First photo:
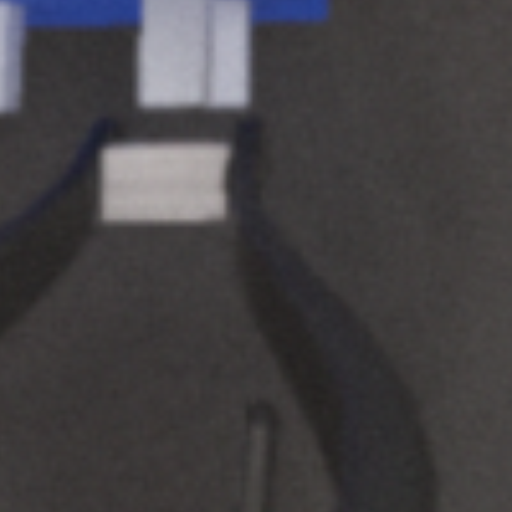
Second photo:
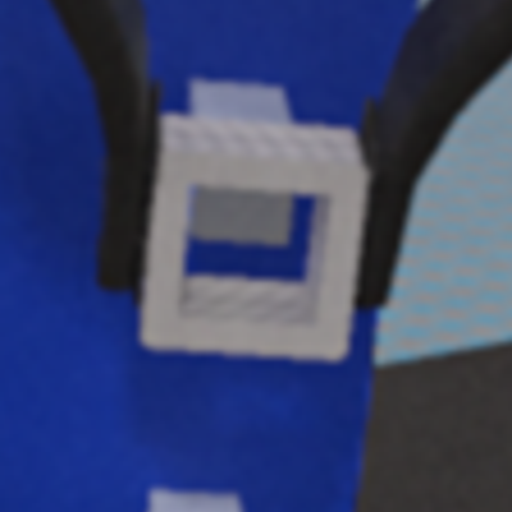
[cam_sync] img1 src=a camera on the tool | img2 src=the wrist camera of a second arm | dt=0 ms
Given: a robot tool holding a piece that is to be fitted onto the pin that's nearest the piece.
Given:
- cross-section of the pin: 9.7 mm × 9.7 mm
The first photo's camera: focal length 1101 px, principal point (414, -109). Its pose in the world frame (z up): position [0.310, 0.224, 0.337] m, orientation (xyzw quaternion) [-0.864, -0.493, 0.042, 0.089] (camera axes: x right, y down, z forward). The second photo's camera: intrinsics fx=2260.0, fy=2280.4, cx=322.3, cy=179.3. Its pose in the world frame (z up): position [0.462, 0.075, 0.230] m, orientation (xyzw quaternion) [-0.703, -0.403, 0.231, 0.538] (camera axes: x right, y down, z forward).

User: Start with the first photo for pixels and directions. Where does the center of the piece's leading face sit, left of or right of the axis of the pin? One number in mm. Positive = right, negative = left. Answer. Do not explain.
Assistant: 0
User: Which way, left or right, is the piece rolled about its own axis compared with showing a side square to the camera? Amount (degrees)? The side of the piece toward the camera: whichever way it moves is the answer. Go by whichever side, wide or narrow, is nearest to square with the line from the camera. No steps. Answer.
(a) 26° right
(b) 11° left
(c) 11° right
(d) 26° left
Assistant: b
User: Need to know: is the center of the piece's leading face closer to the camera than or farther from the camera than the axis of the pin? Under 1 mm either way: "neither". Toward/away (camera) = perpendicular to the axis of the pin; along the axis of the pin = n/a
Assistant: neither
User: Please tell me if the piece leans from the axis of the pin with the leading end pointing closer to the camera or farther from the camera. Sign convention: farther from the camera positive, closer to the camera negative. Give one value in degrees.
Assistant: 0
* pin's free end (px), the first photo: (177, 103)
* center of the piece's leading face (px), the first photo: (176, 145)
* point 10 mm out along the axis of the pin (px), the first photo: (176, 168)
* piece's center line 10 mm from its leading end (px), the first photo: (175, 210)
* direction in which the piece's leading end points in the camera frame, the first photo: [-0.02, -0.98, 0.19]
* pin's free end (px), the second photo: (243, 194)
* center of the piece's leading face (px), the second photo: (247, 216)
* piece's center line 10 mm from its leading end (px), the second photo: (253, 254)
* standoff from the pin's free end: 6 mm
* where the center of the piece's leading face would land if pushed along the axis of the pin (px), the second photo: (243, 194)
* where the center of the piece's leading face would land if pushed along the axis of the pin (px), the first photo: (177, 103)
